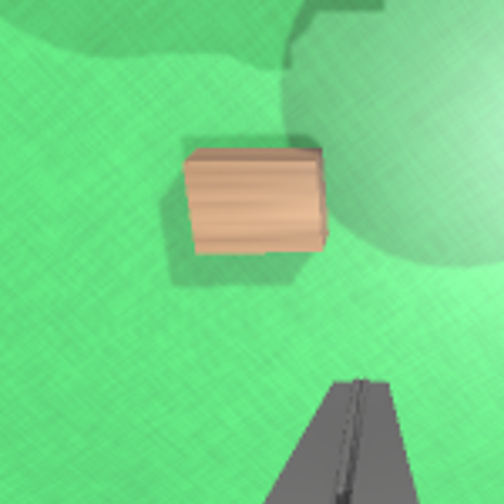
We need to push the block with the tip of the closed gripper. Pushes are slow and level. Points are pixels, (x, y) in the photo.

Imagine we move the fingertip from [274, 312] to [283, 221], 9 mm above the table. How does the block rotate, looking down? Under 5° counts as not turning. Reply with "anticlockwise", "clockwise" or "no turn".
anticlockwise
